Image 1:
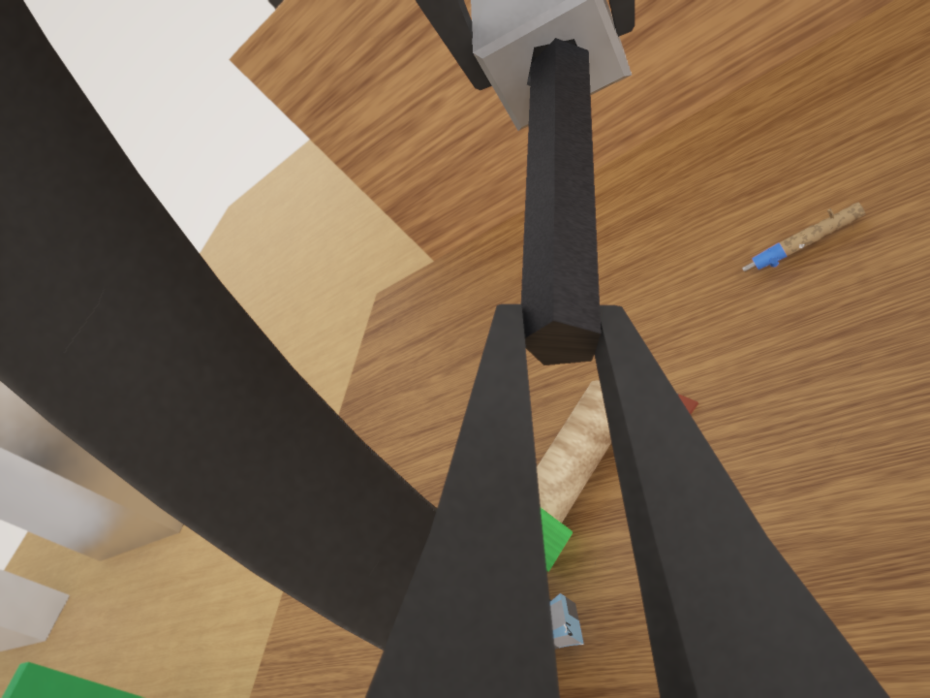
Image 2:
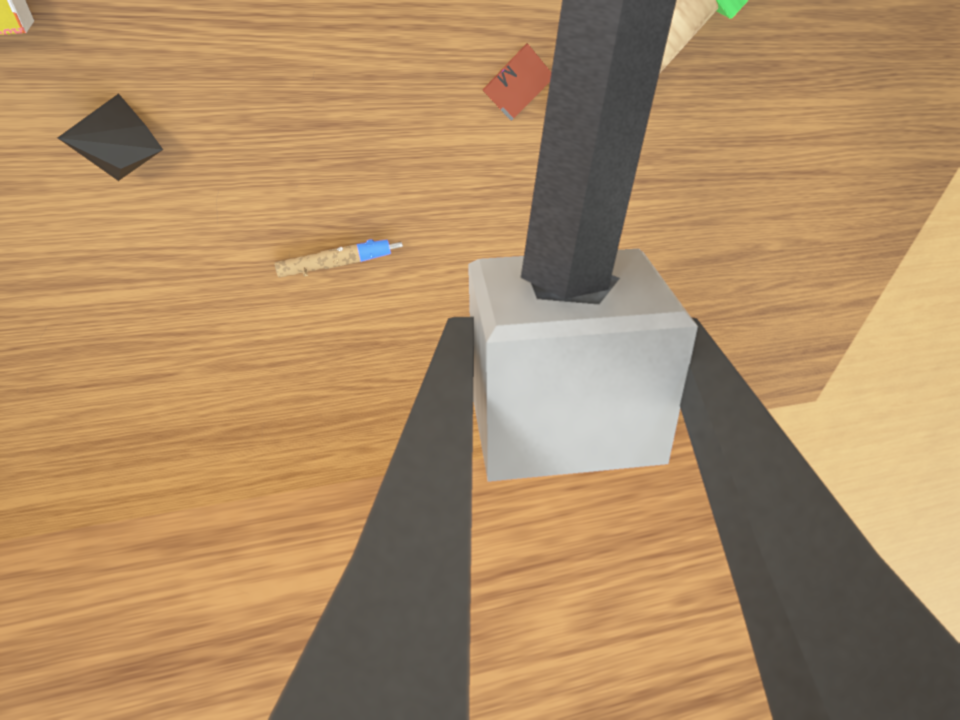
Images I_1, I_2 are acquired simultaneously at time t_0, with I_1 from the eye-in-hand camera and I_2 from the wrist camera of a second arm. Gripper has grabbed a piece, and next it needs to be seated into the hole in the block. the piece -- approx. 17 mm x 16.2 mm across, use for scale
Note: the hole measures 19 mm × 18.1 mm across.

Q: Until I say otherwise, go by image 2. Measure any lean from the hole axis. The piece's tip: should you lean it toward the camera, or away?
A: away
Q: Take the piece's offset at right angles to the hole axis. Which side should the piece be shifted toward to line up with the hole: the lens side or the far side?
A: the far side
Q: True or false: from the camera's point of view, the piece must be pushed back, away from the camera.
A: True
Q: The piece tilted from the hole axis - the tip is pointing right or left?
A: Left
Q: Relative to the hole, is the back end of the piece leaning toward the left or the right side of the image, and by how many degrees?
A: Toward the right side, 6 degrees
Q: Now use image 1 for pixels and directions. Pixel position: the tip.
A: [561, 65]
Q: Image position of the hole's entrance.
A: [556, 69]
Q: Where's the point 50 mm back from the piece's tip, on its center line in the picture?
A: [561, 180]
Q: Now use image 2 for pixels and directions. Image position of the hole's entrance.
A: [571, 281]
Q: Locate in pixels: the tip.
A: [564, 277]
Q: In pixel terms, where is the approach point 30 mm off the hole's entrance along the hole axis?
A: [583, 127]
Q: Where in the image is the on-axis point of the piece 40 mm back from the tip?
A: [606, 55]
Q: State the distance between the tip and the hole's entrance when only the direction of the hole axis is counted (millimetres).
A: 2 mm
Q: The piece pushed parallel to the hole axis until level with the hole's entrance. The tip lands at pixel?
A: [563, 285]
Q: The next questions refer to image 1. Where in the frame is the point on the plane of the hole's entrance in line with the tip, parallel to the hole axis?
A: [560, 62]
